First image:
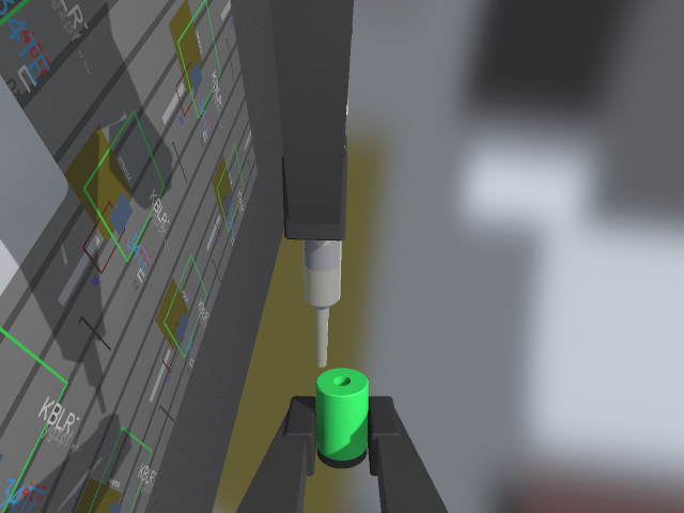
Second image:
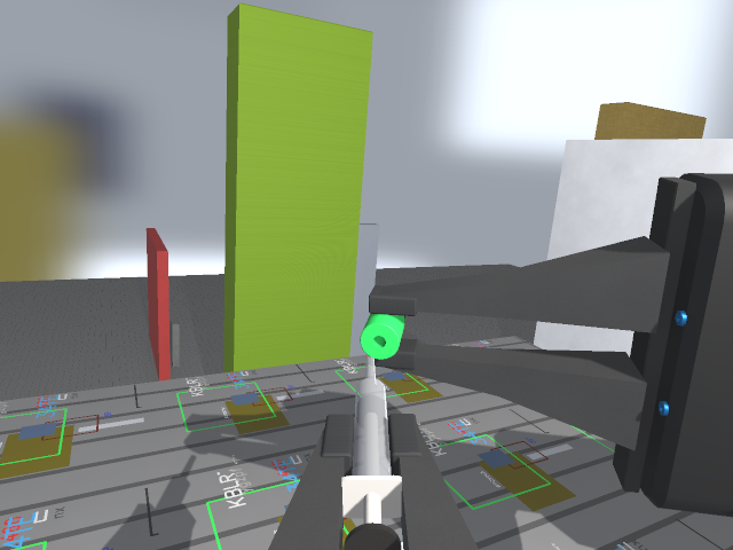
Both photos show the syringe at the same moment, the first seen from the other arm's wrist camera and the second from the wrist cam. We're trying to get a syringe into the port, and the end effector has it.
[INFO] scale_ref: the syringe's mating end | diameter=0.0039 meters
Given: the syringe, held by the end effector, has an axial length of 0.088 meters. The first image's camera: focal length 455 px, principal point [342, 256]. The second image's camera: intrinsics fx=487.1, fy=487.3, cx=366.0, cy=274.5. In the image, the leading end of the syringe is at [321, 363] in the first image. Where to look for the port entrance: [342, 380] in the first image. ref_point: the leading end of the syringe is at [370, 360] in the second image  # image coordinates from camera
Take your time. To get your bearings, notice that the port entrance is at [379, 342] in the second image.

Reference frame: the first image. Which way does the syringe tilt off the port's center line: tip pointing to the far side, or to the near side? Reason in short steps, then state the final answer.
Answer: If it were straight, the syringe would be seen about 61° from end-on
It's seen about 50° from end-on
Its tail end leans 61 - 50 = 11° to the near side, so its tip points to the far side
Answer: Far side
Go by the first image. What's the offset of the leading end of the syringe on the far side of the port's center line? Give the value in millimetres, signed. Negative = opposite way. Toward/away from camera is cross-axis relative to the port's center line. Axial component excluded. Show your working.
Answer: The first image: tip at [321, 363], port at [342, 380]
The second image: tip at [370, 360], port at [379, 342]
Let g be the gap along the axis, d the offset away from the first image's camera, and s the offset to the right in the first image
s ≈ -6.0 mm
In the first image it looks 4.8 mm out along the axis: 0.85 g + 0.52 d + 0.01 s = 4.8
In the second image it looks -0.8 mm across the axis (right is positive): -0.94 d - 0.34 s = -0.8
Solving: g = 3.9 mm, d = 3.0 mm
Answer: 3.0
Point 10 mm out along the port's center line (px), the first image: [342, 349]
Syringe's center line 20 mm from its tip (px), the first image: [321, 305]
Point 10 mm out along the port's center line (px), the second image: [375, 353]
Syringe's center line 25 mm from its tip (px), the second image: [370, 394]
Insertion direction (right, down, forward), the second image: [0.18, -0.30, 0.94]
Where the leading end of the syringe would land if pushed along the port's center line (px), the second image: [372, 355]
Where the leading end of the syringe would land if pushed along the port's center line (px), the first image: [321, 375]
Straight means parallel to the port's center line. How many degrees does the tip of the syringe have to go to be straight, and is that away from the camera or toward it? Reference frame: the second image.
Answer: 5°, toward the camera
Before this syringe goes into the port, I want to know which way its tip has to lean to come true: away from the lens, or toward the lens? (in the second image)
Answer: Toward the lens
